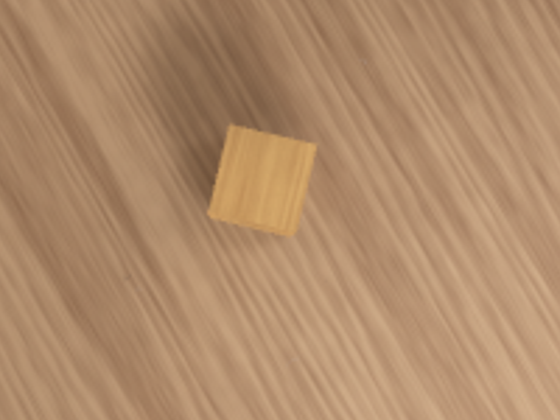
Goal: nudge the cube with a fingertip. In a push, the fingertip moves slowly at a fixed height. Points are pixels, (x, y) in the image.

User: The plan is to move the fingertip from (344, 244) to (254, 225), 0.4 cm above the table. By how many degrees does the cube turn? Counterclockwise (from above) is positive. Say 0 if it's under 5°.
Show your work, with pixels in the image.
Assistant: In the image, it goes mostly left.
The center of mass is at (261, 183).
The push's line passes below the center of mass.
Pushing left, below the center of mass, turns it clockwise.
Answer: -43
